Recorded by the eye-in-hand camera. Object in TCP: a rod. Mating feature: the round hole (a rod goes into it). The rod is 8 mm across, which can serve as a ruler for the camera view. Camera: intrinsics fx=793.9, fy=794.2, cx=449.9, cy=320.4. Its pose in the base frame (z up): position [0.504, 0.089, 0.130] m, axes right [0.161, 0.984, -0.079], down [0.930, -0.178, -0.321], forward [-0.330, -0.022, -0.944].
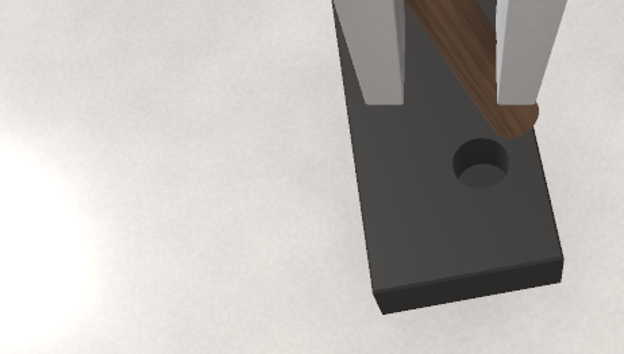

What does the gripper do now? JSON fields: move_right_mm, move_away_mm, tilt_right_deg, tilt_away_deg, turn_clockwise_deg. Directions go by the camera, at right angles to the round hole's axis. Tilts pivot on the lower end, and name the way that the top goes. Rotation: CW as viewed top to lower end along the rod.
{"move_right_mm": -6.0, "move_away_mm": -3.1, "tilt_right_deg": 20, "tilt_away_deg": -3, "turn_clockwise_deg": 0}
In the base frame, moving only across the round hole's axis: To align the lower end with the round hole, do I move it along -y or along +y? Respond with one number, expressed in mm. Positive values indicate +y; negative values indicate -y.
-6.4
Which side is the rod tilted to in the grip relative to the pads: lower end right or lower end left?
Right
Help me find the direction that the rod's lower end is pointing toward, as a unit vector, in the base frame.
[0.09, 0.33, -0.94]
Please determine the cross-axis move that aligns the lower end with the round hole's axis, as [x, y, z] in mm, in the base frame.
[2.2, -6.4, 0.0]
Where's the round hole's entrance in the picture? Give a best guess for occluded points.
(480, 163)
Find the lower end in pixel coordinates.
(515, 116)
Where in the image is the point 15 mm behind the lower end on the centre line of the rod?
(479, 59)
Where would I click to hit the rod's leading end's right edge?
(538, 109)
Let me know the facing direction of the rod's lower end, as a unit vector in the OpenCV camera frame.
[0.42, 0.33, 0.85]
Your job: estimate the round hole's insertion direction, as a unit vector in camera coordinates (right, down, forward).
[0.08, 0.32, 0.94]
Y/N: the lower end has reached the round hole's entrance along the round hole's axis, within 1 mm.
No
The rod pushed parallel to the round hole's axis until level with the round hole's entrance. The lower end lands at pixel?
(515, 145)
